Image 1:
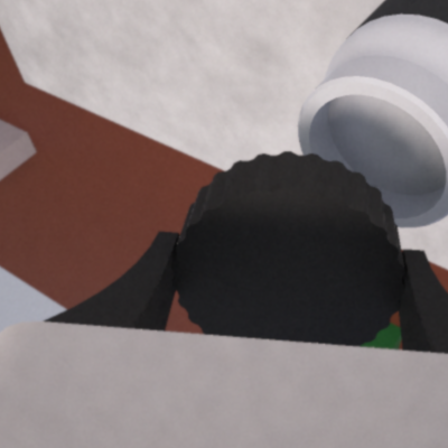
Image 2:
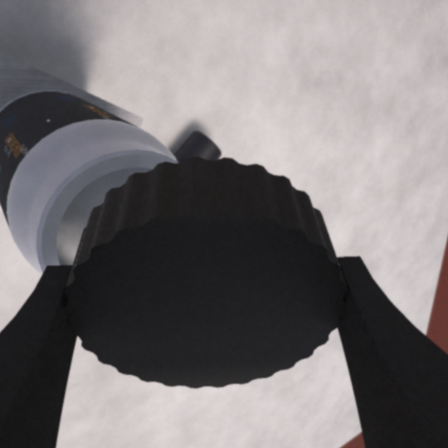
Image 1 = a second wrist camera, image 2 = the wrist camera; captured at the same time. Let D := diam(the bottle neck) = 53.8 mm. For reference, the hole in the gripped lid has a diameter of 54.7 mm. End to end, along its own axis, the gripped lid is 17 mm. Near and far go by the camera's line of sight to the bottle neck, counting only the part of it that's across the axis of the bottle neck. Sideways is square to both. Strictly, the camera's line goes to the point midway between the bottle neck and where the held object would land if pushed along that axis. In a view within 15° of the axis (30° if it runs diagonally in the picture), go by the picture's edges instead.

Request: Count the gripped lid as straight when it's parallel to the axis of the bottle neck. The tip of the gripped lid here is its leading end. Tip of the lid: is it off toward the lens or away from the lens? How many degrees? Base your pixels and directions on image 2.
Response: Away from the lens, 4°
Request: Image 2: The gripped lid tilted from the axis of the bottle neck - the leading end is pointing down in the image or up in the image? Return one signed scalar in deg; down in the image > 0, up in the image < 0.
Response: -32
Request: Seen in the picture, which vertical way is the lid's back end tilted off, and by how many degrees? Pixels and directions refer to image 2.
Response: Down, 32°
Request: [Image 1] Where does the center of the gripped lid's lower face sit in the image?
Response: (290, 246)
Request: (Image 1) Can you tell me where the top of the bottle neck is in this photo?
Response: (373, 161)
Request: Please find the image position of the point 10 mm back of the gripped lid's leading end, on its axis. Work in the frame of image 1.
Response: (288, 269)
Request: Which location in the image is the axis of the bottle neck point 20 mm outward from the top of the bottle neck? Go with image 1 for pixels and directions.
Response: (340, 203)
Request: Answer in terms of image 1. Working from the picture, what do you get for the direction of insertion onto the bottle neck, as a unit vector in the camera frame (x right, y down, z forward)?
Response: [0.55, -0.67, 0.50]
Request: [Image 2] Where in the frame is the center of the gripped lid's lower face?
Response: (208, 262)
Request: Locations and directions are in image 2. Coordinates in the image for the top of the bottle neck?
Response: (133, 238)
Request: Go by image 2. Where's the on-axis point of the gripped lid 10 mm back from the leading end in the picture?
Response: (209, 293)
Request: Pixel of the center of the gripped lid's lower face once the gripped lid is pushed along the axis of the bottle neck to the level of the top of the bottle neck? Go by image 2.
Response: (151, 212)
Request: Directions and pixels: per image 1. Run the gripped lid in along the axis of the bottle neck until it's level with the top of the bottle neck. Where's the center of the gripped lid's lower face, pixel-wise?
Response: (351, 169)
